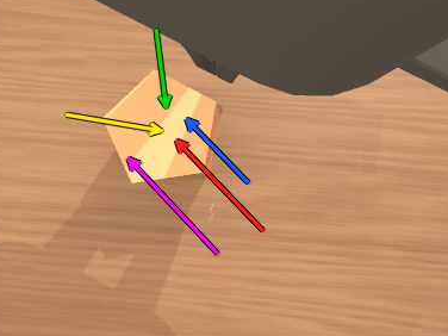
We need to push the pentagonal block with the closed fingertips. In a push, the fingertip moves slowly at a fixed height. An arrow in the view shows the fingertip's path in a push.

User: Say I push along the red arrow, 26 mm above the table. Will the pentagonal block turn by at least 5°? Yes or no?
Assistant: No
